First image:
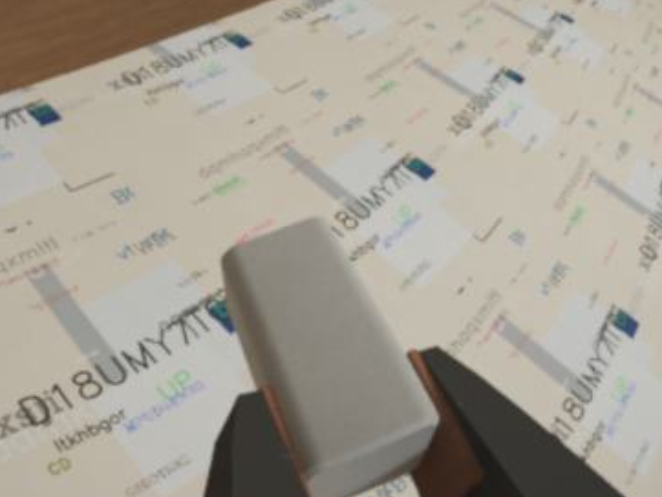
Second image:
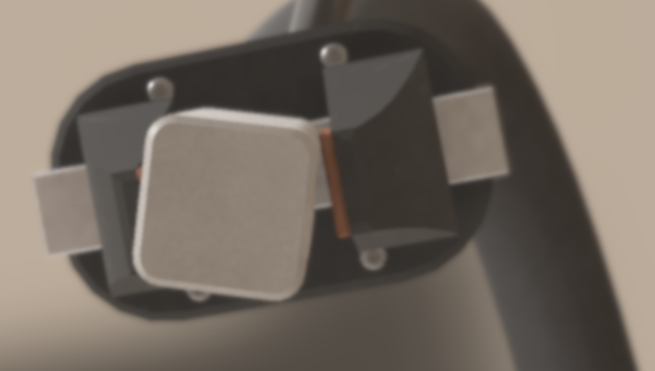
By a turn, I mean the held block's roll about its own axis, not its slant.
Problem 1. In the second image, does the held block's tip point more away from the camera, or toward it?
Toward
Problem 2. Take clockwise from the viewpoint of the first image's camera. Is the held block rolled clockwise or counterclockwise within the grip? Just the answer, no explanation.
Counterclockwise
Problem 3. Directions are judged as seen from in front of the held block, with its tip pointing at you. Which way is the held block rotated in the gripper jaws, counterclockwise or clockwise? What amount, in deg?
Clockwise, 18°
